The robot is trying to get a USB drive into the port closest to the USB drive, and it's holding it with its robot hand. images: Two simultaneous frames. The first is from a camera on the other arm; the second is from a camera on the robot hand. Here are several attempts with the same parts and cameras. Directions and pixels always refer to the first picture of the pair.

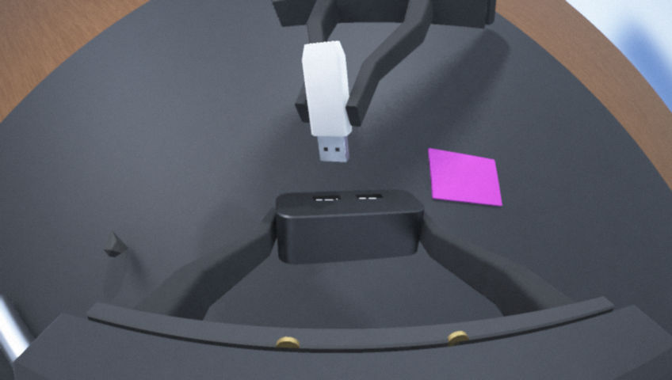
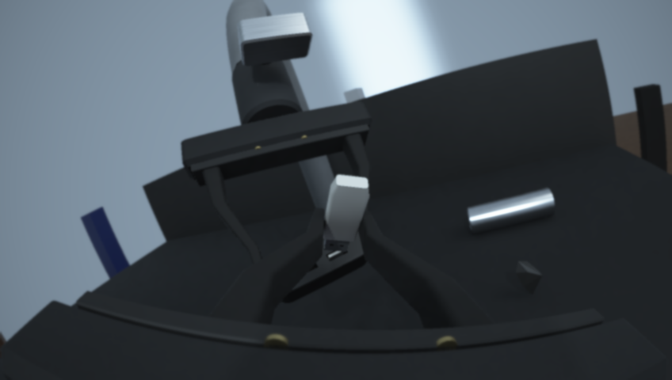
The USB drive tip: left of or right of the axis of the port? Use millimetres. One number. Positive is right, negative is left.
2.9
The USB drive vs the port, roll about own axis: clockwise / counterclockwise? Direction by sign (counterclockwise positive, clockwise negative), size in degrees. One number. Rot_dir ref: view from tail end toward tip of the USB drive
-31
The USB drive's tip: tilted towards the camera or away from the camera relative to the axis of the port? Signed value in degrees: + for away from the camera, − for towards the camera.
7
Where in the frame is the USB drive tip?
[334, 159]
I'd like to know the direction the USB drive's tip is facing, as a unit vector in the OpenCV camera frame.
[0.10, 0.88, 0.46]

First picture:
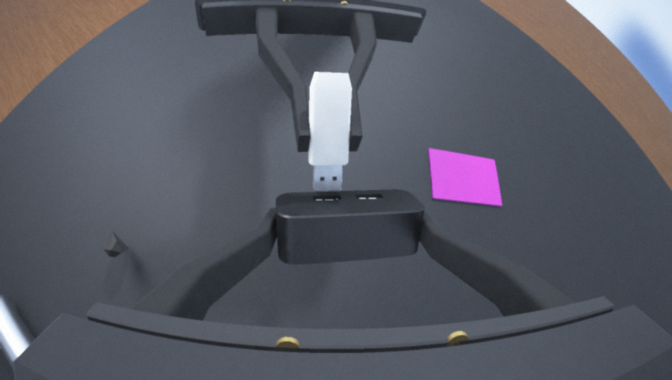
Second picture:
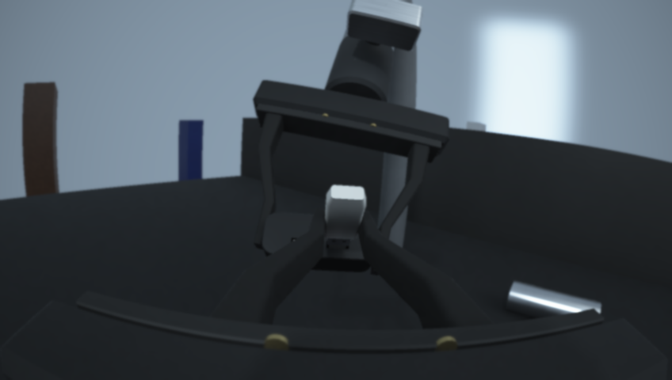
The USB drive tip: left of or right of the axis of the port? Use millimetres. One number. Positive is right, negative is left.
0.0
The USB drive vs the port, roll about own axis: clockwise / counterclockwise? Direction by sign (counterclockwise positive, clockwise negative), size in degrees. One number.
0
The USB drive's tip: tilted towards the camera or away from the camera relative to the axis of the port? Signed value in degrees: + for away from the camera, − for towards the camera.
0
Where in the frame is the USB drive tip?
[327, 189]
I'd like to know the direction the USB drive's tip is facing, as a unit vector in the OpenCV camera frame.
[-0.04, 0.93, 0.36]

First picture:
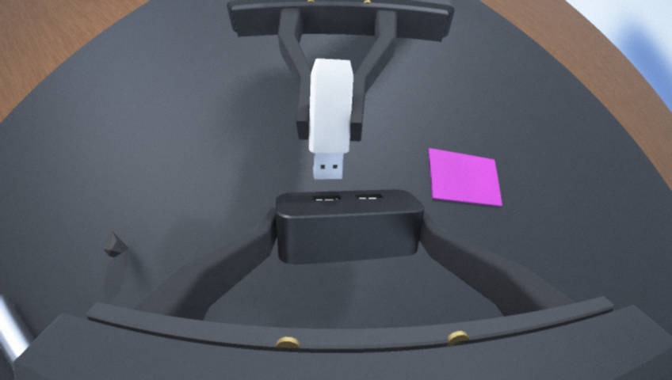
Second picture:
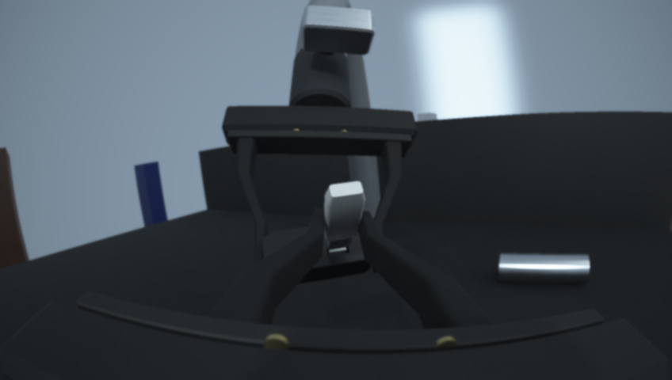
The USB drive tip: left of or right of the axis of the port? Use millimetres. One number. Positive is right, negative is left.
0.0
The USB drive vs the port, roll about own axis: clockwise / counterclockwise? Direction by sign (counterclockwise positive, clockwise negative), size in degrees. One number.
0
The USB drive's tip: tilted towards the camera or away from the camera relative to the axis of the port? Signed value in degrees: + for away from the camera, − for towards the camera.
0
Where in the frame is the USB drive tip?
[327, 177]
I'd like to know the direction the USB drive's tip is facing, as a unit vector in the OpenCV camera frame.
[-0.05, 0.93, 0.35]

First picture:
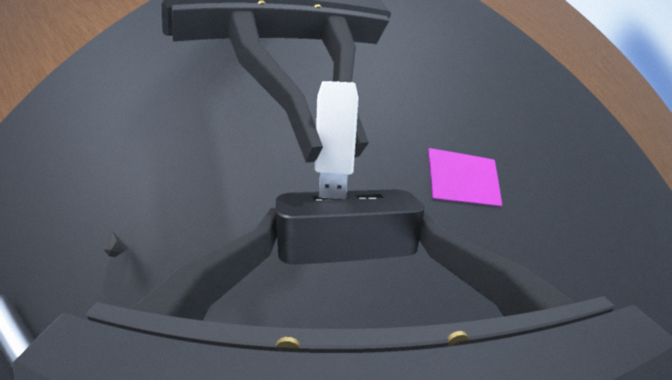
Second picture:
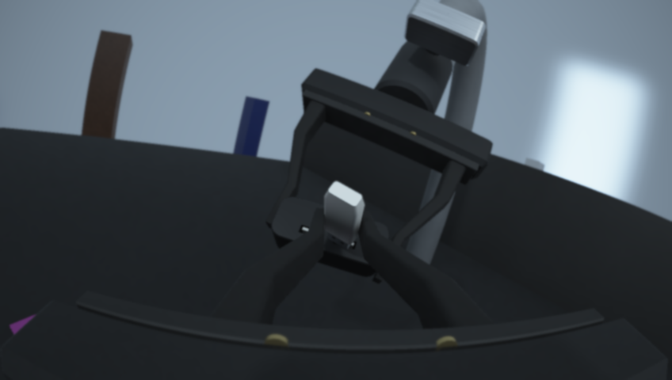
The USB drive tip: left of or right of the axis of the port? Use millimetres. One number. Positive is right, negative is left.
2.7
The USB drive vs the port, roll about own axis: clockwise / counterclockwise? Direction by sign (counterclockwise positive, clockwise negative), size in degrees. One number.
-15
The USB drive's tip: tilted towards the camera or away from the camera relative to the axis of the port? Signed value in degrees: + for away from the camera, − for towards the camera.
-1
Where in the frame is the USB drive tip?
[332, 196]
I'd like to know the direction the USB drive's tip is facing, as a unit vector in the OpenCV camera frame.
[-0.05, 0.94, 0.34]

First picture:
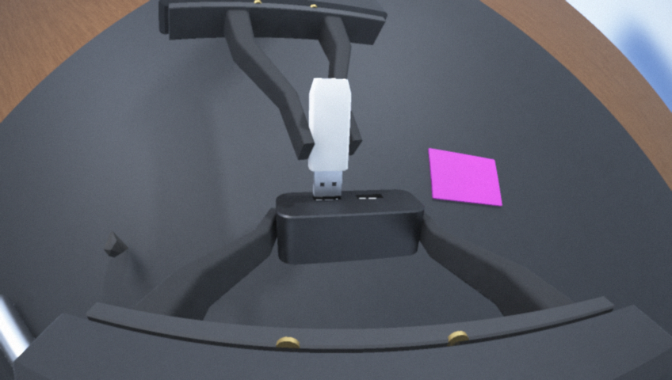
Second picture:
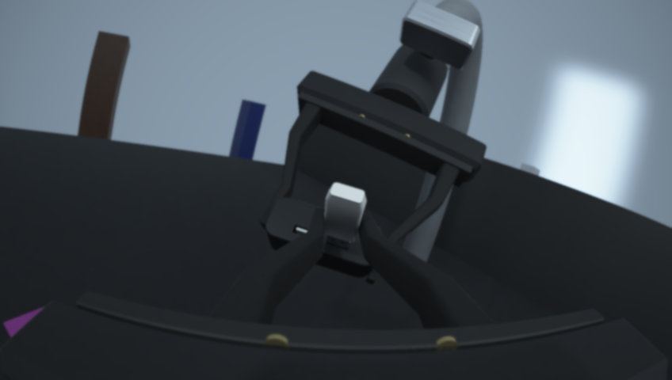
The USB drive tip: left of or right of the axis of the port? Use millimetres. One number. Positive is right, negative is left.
0.0
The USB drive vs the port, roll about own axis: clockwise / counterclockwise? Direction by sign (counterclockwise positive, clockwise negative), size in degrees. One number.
0
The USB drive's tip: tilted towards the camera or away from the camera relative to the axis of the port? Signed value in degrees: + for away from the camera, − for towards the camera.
0
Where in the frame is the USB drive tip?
[327, 194]
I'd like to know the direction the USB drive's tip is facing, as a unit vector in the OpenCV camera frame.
[-0.04, 0.94, 0.35]
